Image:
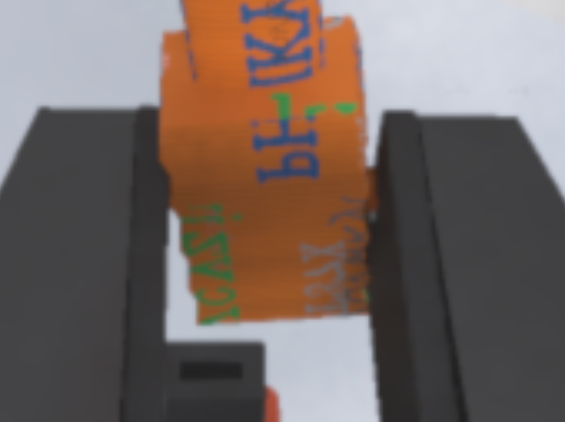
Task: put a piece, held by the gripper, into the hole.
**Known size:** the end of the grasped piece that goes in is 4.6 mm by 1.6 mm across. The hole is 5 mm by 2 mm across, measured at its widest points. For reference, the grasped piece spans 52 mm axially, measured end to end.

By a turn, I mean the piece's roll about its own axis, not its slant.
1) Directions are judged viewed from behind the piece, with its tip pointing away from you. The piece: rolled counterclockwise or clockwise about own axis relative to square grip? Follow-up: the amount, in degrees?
counterclockwise, 1°

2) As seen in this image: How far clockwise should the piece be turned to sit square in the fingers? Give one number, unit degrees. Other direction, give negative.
1
